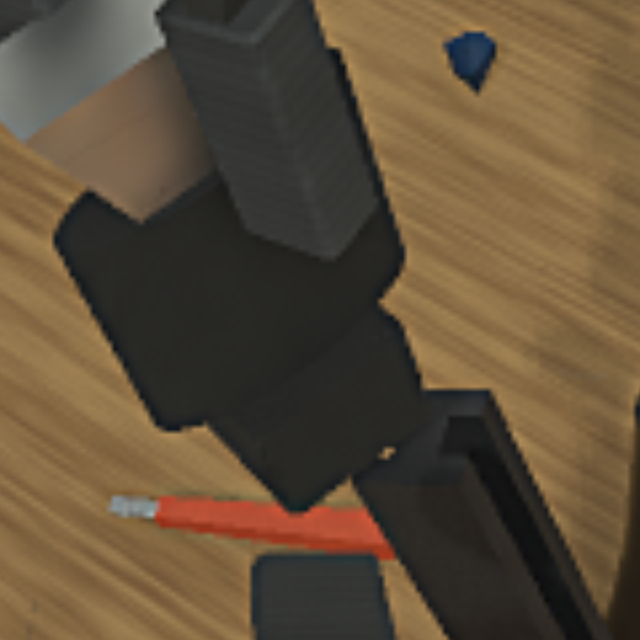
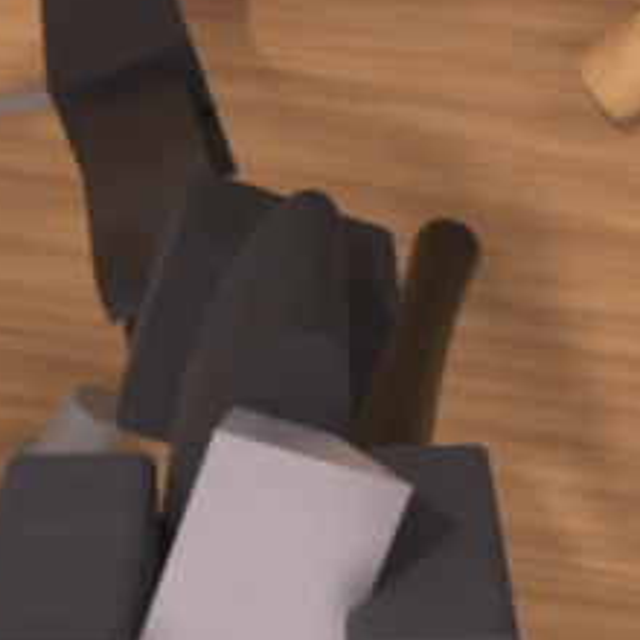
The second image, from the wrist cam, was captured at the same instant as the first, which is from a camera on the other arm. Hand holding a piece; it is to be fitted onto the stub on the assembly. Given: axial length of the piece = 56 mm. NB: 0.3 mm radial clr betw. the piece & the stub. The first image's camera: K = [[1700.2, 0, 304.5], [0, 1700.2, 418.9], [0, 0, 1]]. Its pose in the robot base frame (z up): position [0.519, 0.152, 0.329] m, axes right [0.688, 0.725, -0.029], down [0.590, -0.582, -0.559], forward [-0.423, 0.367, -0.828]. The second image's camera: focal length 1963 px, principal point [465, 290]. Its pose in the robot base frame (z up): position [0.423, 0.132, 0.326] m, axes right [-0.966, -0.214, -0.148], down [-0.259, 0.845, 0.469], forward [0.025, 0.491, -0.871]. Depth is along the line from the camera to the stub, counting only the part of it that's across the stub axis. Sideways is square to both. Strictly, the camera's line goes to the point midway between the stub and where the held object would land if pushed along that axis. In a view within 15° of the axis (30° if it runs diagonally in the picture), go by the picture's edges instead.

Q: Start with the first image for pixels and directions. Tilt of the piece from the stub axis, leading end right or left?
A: Left

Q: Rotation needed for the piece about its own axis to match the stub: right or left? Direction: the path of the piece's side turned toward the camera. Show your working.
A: Across its leading end, its midline runs from [246, 468] to [384, 364]
Matched to the stub, that would run from [289, 489] to [341, 346]
So it's rolled about 37° left
Answer: Right

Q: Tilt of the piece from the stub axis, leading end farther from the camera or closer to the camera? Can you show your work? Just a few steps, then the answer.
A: If it were straight, the piece would be seen about 46° from end-on
It's seen about 39° from end-on
Its tail end leans 46 - 39 = 7° closer to the camera, so its leading end points farther from the camera
Answer: Farther

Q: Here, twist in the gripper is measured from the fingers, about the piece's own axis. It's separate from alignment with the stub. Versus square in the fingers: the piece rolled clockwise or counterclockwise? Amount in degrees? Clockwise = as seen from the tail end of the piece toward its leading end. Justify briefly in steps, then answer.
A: Across its leading end, its midline runs from [246, 468] to [384, 364]
Square in the fingers, that would run from [266, 483] to [363, 351]
So it's rolled about 20° clockwise
Answer: Clockwise, 20 degrees
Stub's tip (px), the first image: [420, 435]
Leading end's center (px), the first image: [316, 416]
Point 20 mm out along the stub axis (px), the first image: [353, 315]
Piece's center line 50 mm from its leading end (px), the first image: [163, 63]
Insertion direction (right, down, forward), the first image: [0.38, 0.61, 0.70]
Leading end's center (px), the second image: [261, 293]
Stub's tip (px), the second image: [188, 326]
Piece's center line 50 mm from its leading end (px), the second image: [239, 608]
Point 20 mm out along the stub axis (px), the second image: [210, 421]
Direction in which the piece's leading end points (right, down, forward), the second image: [-0.07, -0.39, 0.92]
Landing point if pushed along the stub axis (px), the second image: [248, 255]
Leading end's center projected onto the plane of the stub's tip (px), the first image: [347, 467]

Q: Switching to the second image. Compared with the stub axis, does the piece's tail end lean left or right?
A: Left

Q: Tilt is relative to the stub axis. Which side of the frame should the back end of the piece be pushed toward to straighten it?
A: Right
